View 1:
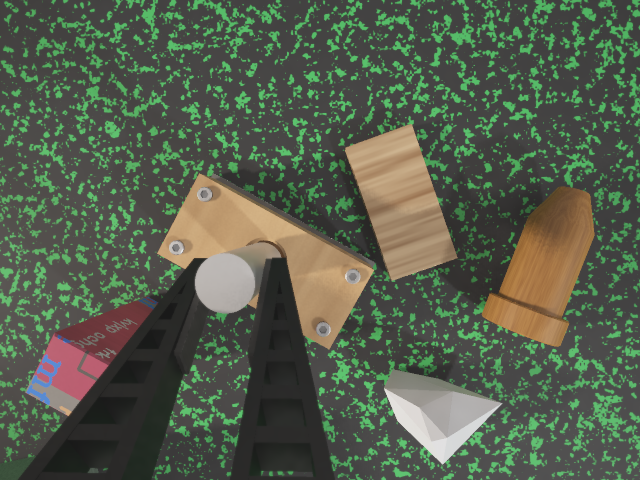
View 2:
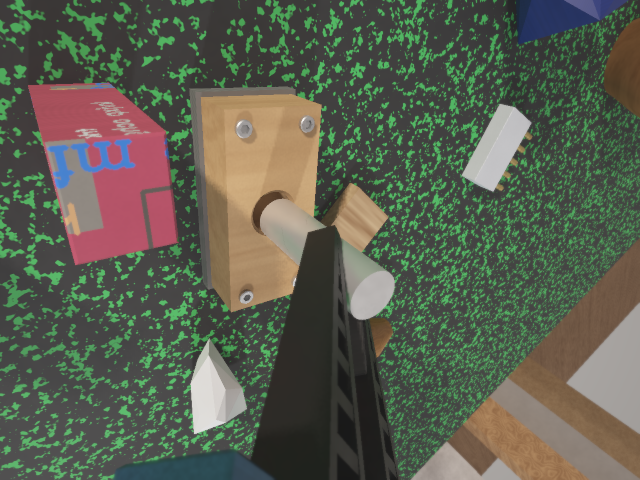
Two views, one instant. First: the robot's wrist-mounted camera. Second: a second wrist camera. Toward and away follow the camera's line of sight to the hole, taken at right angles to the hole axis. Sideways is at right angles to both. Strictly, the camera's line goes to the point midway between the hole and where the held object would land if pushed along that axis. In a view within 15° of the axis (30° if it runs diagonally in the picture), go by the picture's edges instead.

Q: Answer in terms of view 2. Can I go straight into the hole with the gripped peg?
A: Yes. It's lined up and straight, so slide it straight in.

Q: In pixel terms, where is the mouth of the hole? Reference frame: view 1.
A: (263, 261)

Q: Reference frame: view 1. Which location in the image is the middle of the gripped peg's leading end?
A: (262, 262)

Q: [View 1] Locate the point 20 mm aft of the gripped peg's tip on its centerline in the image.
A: (250, 269)

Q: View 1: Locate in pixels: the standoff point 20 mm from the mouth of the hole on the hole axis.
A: (252, 267)

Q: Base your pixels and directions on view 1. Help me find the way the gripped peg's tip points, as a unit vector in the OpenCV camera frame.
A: [0.04, -0.05, 1.00]

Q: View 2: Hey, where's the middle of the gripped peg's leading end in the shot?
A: (279, 218)

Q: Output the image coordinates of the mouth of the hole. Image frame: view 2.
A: (273, 213)

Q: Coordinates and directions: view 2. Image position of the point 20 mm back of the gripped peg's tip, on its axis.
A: (311, 244)

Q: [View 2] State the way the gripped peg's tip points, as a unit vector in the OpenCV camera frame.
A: [-0.54, -0.43, 0.72]

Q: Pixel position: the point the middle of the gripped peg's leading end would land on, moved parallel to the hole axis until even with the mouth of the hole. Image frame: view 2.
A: (273, 214)

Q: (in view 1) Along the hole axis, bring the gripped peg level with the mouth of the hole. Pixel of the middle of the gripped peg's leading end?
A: (263, 261)

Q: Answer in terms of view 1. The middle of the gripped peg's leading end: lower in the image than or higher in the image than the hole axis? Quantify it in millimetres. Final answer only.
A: 0.2 mm lower
